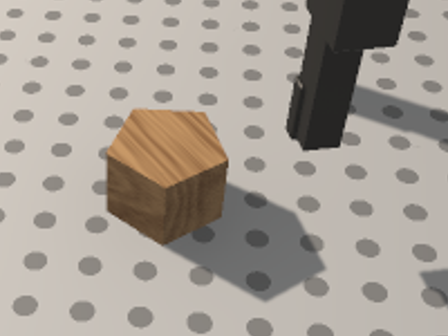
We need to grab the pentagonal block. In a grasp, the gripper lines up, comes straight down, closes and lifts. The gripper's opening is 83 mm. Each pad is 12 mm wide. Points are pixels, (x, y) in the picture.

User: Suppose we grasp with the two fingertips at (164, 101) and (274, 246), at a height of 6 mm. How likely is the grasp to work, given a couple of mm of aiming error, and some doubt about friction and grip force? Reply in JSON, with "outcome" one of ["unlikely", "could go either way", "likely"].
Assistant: {"outcome": "could go either way"}
